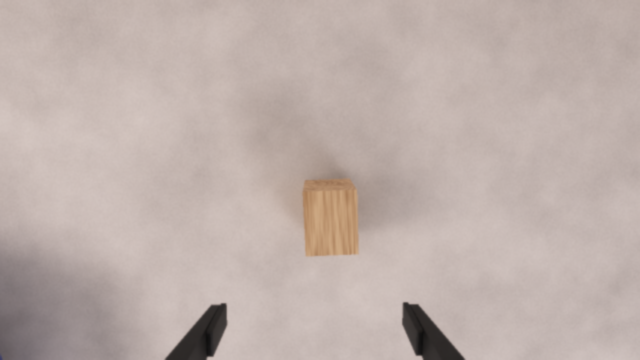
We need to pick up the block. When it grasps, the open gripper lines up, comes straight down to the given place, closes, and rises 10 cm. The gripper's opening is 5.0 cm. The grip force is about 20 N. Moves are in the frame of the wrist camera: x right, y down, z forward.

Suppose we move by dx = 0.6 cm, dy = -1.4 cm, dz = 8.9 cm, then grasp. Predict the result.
It's held firmly, and lifts cleanly.

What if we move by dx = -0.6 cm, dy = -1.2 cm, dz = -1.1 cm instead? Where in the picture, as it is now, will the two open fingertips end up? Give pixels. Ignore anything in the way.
[192, 280] and [386, 280]
